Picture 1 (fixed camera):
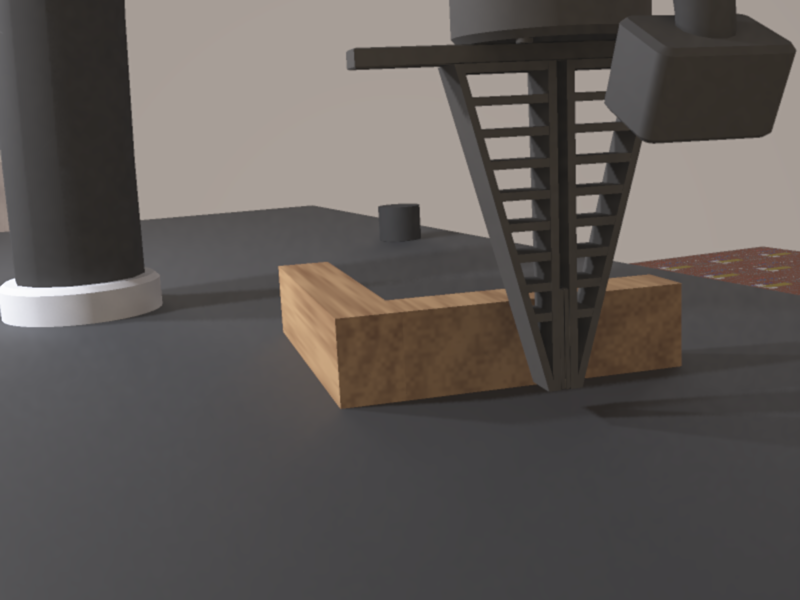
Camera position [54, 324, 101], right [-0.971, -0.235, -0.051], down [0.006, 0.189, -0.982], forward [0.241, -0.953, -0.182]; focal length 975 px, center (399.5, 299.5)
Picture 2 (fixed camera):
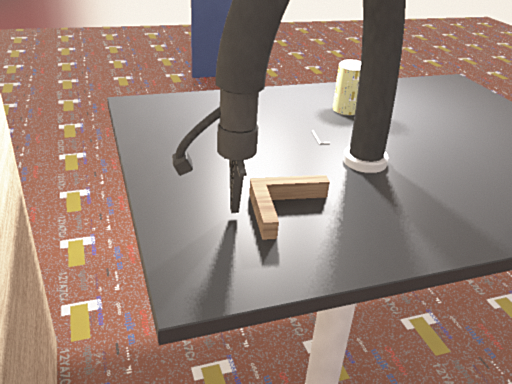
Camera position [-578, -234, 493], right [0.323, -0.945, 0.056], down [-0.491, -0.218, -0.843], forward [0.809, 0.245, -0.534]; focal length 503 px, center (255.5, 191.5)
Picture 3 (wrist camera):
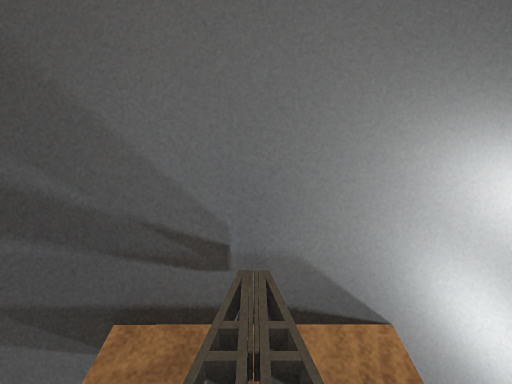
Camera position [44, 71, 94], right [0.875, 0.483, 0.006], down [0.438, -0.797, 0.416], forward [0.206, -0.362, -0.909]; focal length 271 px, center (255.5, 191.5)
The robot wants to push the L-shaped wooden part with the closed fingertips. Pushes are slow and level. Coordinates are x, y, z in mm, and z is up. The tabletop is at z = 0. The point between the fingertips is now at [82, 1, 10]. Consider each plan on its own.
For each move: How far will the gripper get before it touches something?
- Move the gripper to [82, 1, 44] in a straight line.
All the way
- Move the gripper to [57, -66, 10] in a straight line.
About 45 mm
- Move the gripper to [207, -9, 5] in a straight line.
About 54 mm
